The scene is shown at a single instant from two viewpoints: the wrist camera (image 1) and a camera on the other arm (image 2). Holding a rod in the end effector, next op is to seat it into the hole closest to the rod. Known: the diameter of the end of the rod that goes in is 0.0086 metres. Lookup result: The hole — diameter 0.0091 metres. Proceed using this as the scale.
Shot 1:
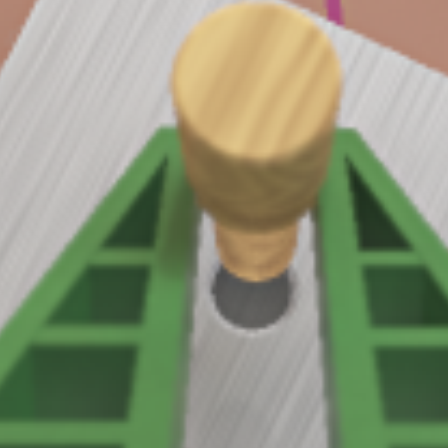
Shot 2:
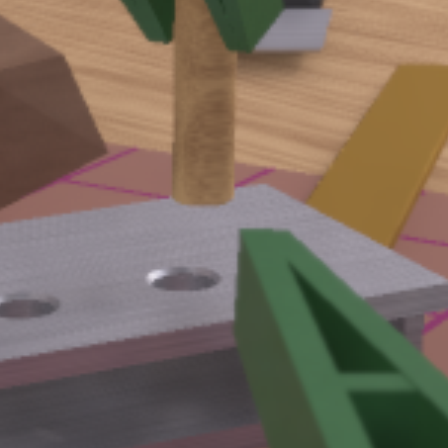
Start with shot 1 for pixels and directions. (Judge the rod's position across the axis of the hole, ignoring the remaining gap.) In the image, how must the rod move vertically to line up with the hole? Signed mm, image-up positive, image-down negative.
-4.1 mm
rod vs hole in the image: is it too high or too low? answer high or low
high
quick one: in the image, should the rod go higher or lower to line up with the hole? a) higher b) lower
b
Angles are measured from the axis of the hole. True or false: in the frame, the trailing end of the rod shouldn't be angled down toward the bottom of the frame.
False
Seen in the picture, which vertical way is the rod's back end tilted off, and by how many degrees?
Up, 3.8°
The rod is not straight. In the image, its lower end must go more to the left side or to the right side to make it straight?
left
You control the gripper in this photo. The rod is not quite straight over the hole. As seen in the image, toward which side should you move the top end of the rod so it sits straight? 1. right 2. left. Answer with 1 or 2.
1
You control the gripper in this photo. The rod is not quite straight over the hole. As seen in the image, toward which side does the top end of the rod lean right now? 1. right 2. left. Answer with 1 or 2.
2
